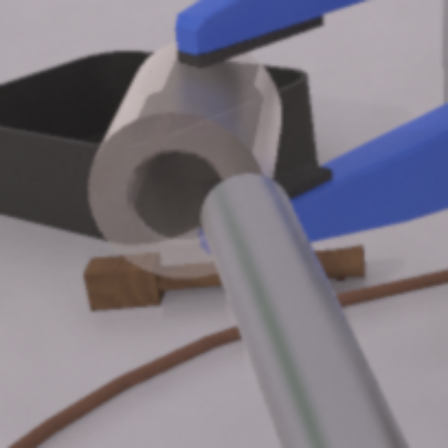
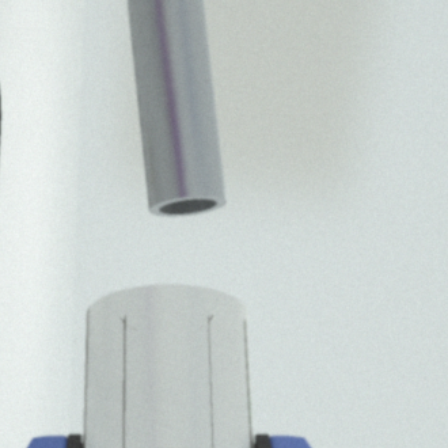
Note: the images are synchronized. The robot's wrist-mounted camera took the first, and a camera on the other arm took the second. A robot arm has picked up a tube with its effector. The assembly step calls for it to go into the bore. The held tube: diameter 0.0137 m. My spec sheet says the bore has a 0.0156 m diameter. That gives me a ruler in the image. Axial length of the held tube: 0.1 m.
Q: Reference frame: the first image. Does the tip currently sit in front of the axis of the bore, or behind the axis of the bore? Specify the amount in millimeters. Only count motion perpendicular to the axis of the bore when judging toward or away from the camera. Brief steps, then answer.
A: The first image: tip at [246, 214], bore at [178, 198]
The second image: tip at [187, 206], bore at [166, 316]
Let g be the gap along the axis, d the offset away from the first image's camera, and s the offset to the right in the first image
s ≈ 10.7 mm
In the first image it looks -0.8 mm out along the axis: 0.41 g + 0.91 d - 0.06 s = -0.8
In the second image it looks 19.1 mm out along the axis: 0.93 g - 0.1 d + 0.35 s = 19.1
Solving: g = 15.7 mm, d = -7.3 mm
=> In front, 7.3 mm
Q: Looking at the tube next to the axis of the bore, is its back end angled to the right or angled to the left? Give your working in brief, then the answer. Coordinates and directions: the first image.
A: Tip at [246, 214]
50 mm back along its center line: [329, 412]
If it were straight, that would be at [213, 390]
The difference has a component of 119.7 px to the right
At about 8.48 px/mm, that's 119.7 / 8.48 = 14.1 mm
Its back end leans asin(14.1 / 50) = 16° that way, so its tip points to the left
=> Right
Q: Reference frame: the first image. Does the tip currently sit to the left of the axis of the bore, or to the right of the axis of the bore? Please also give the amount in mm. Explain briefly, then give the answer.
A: Tip at [246, 214], bore at [178, 198]
Gap along the axis ≈ 15.7 mm
Pushed straight in, it lands at [253, 175]
Its miss has a component of 66.8 px to the right
Scale that way ≈ 6.22 px/mm
Offset = 66.8 / 6.22 = 10.7 mm
=> Right, 10.7 mm
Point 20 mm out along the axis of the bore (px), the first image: [162, 251]
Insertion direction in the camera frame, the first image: [-0.02, -0.50, 0.86]
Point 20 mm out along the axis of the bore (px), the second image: [165, 219]
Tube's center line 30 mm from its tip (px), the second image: [169, 42]
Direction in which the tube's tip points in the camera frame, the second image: [0.10, 0.99, -0.09]
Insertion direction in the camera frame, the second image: [0.00, 0.94, -0.35]
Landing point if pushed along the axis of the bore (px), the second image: [189, 289]
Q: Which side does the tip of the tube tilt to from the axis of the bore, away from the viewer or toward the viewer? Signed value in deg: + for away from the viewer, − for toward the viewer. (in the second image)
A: +16
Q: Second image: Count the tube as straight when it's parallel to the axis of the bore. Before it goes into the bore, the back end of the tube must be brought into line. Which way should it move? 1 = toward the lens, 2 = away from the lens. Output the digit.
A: 2
